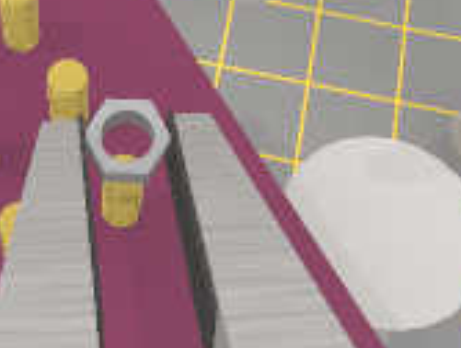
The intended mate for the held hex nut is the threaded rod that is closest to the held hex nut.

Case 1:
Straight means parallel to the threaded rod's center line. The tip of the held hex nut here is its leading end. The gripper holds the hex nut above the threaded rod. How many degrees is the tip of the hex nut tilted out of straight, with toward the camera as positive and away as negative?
-10°
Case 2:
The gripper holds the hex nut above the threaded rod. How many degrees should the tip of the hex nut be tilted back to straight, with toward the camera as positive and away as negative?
+10°
